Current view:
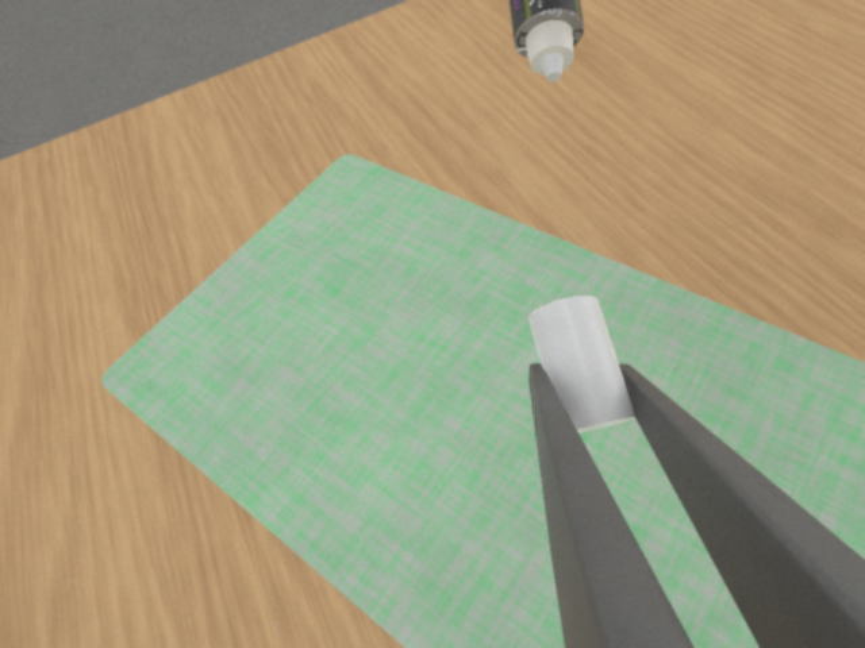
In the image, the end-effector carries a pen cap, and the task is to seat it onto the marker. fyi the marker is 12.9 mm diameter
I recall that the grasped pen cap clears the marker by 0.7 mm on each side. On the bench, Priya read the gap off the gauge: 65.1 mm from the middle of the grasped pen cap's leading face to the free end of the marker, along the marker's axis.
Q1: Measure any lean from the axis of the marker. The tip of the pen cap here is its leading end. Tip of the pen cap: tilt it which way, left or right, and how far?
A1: 9° to the right
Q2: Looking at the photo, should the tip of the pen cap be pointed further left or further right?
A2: It should be pointed further right.
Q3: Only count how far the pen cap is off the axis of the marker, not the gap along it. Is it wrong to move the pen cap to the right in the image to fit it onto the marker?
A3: No
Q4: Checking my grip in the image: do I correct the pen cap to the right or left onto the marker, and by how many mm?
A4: Right, 5 mm
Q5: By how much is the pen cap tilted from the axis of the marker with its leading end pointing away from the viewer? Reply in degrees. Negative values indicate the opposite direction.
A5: 1
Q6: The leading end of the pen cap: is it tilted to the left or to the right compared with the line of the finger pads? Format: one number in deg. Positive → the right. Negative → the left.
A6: -12
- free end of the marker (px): [554, 76]
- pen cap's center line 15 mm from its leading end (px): [580, 367]
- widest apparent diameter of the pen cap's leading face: 71 px
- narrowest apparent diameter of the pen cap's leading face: 18 px
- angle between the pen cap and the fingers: 52 degrees
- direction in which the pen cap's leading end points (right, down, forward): [-0.21, -0.93, 0.30]
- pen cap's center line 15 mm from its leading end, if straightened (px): [569, 369]
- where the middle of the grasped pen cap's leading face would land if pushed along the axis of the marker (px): [534, 81]
